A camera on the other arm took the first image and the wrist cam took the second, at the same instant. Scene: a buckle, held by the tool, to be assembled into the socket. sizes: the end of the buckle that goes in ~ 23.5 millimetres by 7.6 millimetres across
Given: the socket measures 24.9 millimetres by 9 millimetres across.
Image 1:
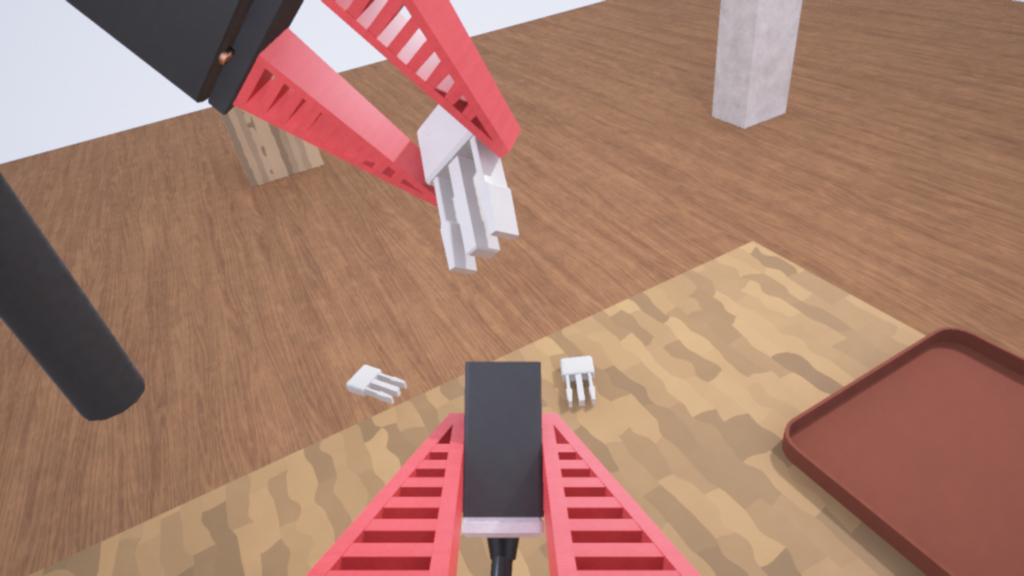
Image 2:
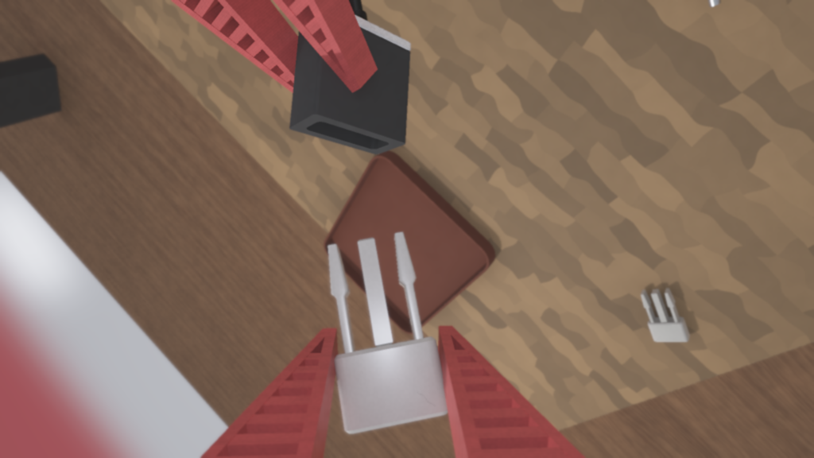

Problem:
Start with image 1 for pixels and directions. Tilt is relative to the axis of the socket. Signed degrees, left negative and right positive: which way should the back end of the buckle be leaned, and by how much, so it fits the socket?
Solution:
+11°
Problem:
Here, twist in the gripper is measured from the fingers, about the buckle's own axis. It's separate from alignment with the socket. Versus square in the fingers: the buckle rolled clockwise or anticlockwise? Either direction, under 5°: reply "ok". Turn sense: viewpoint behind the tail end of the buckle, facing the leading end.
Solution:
ok
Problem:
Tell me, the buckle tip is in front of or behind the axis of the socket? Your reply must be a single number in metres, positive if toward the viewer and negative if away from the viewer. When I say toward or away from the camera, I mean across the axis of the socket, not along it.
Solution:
-0.0053
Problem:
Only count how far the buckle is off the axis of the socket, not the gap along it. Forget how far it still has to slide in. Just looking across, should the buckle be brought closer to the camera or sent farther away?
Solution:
closer
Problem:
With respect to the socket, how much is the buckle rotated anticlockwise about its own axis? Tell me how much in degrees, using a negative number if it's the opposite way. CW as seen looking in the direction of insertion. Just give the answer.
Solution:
38
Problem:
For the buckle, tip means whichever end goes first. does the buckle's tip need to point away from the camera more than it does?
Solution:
yes
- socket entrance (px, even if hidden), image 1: [503, 372]
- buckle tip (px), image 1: [483, 253]
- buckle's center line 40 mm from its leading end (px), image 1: [457, 132]
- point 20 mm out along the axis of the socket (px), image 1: [503, 289]
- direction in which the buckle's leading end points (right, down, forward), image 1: [0.20, 0.89, -0.42]
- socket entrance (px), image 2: [349, 136]
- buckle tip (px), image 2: [366, 241]
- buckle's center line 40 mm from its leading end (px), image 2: [391, 386]
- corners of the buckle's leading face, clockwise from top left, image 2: [327, 245], [403, 231], [402, 237], [331, 250]
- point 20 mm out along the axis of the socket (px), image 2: [344, 202]
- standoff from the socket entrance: 0.0311 m
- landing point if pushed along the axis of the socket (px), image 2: [373, 136]
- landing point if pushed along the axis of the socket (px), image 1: [482, 375]
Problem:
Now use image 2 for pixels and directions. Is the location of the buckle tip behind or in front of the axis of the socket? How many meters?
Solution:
in front, 0.0014 m
